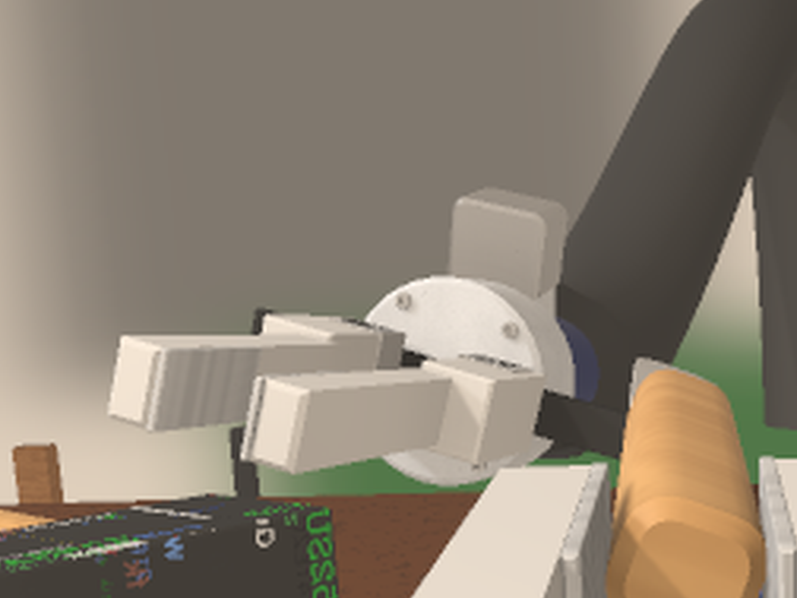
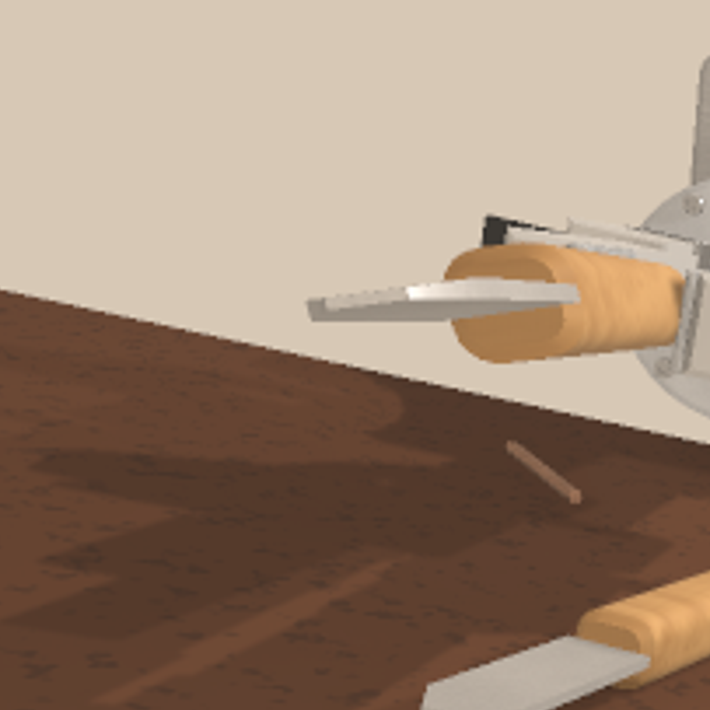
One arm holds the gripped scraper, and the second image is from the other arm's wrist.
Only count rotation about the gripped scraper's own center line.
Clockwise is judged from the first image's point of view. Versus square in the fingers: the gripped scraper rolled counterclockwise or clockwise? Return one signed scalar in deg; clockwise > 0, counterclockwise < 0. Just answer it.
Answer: 22
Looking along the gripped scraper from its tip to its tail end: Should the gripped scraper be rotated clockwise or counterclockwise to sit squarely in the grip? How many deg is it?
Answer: Clockwise, 22°
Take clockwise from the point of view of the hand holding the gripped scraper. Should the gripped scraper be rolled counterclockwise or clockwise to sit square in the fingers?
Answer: Counterclockwise
